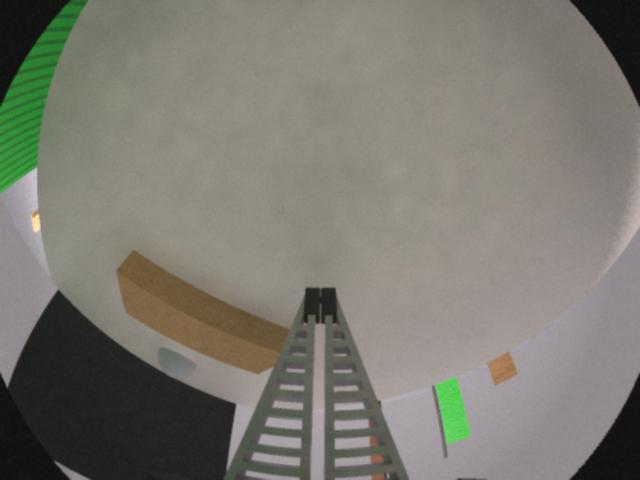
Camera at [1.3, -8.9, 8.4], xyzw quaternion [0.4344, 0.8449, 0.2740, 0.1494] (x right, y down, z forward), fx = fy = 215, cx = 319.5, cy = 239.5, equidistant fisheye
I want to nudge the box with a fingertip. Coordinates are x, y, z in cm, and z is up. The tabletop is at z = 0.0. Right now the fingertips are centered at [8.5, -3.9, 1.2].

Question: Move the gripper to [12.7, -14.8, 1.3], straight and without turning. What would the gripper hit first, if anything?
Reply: Nothing

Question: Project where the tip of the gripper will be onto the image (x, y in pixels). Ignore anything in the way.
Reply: [130, 246]

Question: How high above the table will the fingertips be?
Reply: 1.3 cm

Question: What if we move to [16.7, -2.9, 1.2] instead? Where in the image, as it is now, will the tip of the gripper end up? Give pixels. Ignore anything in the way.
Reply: [270, 347]

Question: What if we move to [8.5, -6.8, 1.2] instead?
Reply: [269, 268]
